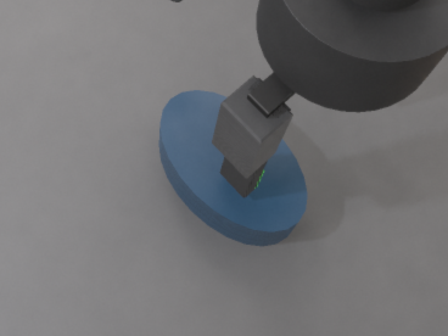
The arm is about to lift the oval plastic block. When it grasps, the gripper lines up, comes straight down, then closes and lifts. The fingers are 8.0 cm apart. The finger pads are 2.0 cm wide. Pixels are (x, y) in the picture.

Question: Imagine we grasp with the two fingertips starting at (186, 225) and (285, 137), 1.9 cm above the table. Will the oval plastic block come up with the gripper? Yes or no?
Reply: Yes
